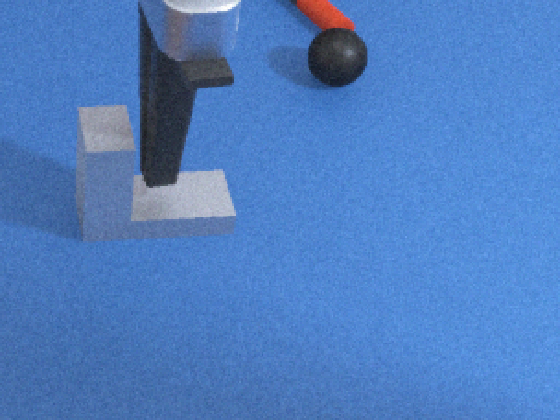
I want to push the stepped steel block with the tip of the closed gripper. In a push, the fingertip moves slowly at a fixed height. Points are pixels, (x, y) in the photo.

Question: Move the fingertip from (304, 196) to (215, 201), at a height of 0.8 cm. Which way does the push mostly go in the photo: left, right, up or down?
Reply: left

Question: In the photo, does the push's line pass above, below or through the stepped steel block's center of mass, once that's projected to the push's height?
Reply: Through it

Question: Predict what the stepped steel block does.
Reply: It slides along with almost no turn.
